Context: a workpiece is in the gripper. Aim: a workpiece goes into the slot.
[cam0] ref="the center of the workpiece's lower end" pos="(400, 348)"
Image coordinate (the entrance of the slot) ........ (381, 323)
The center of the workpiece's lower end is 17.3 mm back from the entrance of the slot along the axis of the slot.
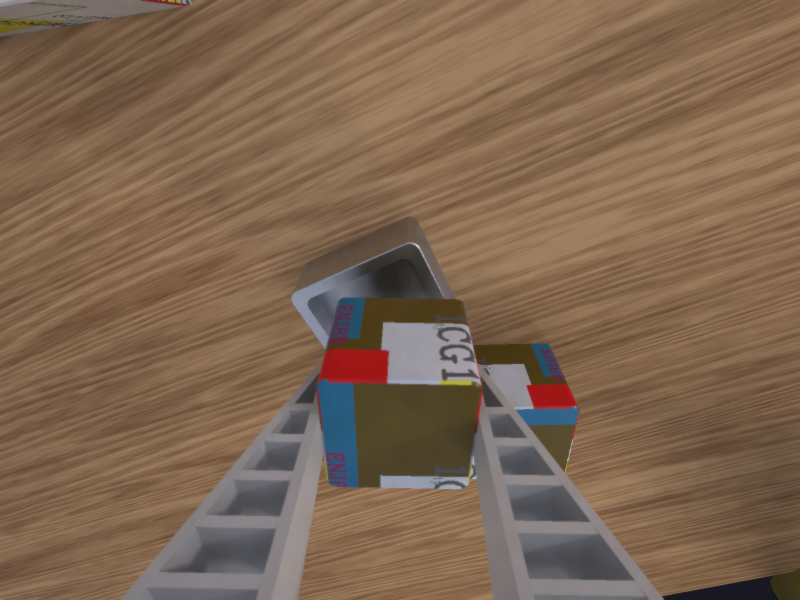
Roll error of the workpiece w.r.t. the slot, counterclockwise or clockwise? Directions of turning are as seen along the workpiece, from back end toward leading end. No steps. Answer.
clockwise
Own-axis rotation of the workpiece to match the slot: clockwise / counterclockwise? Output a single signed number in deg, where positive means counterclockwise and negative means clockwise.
27
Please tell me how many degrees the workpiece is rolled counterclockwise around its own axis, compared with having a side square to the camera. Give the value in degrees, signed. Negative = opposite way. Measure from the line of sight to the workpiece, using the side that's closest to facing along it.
0
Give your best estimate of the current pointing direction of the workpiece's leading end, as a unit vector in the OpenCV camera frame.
[0.01, -0.52, 0.86]
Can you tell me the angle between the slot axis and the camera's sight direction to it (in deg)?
34
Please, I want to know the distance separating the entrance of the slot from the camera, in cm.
19.3 cm
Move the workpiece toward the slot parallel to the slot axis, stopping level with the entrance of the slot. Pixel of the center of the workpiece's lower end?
(400, 324)
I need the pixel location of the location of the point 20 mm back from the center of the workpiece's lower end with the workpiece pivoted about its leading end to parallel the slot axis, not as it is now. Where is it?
(399, 382)
